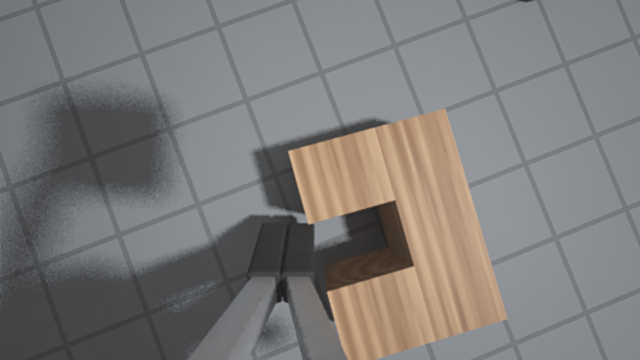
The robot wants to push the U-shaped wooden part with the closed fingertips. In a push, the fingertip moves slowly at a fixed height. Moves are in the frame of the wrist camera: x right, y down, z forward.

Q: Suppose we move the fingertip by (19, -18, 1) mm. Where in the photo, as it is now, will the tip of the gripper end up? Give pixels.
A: (335, 193)

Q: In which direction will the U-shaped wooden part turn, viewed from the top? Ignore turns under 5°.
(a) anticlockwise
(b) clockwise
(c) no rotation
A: b

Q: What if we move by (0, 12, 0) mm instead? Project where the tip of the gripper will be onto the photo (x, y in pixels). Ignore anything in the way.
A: (288, 265)

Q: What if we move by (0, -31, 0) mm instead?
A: (288, 159)

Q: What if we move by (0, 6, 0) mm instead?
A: (288, 251)
